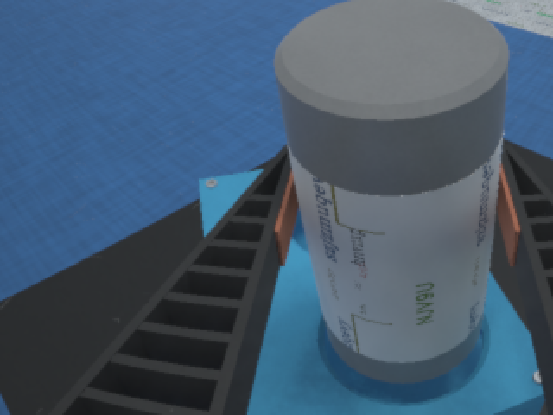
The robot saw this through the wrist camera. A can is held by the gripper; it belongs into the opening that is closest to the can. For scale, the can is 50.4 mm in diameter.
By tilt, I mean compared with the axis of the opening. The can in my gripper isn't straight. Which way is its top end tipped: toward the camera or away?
Toward the camera.
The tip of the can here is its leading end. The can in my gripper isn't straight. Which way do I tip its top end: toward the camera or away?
Away from the camera.
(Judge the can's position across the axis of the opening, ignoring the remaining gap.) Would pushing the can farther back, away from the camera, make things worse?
Yes
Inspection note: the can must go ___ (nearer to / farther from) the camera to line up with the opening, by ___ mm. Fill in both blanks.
Nearer to, 2.9 mm
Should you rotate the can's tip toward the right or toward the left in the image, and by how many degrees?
Toward the left, 2°
